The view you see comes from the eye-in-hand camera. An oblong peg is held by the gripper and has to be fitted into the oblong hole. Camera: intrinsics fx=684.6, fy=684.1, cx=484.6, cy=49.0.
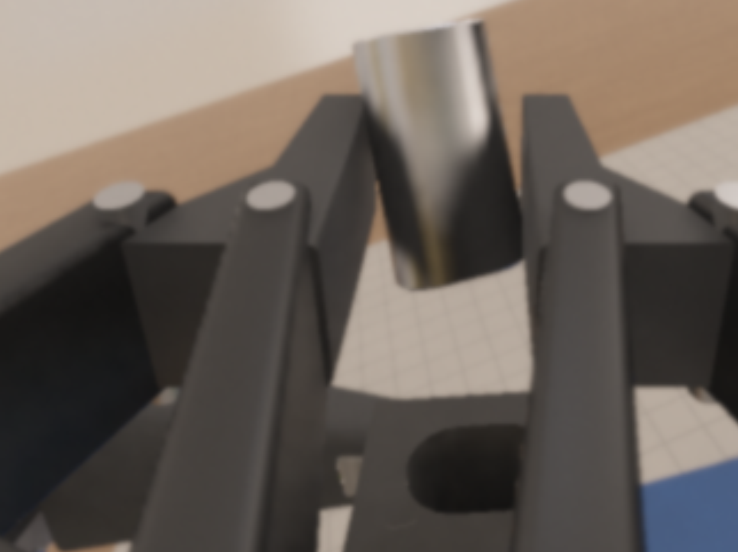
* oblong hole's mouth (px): [480, 465]
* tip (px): [463, 268]
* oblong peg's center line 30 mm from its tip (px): [423, 55]
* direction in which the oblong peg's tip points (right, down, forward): [0.18, 0.98, 0.00]
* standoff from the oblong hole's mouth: 29.2 mm
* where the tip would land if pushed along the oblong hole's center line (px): [480, 444]
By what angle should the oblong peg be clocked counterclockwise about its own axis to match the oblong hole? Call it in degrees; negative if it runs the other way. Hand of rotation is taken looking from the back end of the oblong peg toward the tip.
-16
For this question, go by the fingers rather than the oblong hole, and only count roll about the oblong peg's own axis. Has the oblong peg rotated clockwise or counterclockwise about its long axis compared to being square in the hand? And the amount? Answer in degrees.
counterclockwise, 14°
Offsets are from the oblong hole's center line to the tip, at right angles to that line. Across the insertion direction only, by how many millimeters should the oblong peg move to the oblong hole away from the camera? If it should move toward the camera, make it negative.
-3.9 mm
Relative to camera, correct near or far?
Near
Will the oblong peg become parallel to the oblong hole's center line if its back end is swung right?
yes
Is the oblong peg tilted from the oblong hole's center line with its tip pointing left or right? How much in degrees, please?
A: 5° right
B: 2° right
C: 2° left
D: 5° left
A
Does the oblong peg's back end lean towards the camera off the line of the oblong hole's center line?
no
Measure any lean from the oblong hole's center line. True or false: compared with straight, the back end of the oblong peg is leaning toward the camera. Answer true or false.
false
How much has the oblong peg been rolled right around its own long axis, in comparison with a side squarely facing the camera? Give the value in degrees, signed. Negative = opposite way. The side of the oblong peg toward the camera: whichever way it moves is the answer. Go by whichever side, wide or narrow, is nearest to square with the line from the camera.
8
